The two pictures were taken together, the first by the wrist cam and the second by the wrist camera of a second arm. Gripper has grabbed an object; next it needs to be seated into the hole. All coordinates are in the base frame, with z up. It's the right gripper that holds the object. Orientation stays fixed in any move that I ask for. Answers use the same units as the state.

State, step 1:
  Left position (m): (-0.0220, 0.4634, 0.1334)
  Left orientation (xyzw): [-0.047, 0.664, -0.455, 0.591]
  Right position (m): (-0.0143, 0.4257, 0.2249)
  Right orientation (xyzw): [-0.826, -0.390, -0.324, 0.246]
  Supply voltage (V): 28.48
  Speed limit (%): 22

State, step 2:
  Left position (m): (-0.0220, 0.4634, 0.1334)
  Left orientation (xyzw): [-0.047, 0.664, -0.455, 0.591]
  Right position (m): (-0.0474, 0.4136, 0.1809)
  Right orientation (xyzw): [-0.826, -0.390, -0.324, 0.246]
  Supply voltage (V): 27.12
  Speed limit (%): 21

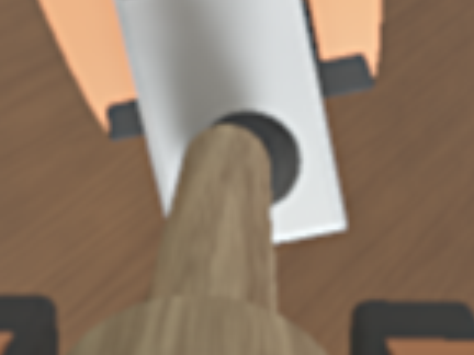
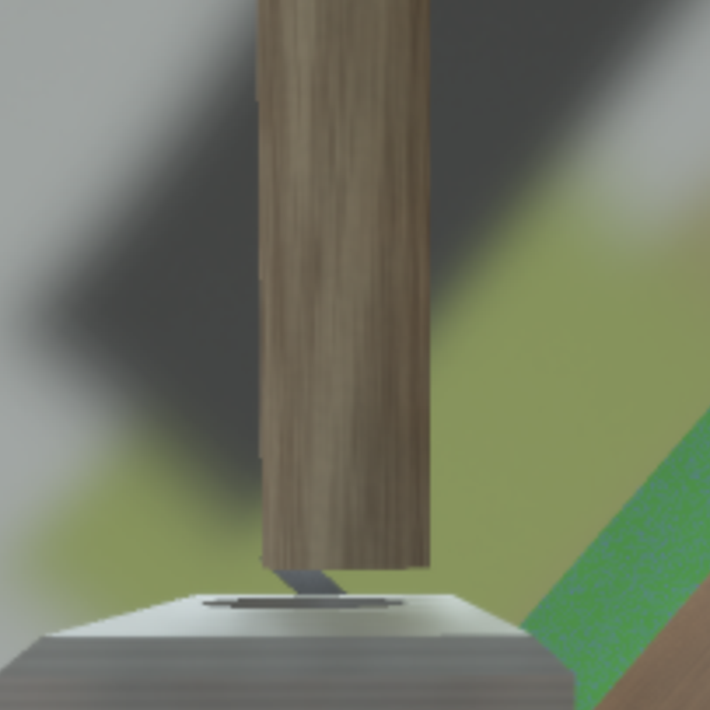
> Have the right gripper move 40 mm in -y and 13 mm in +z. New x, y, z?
(-0.0474, 0.3736, 0.1939)

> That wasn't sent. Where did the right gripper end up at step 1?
(-0.0143, 0.4257, 0.2249)
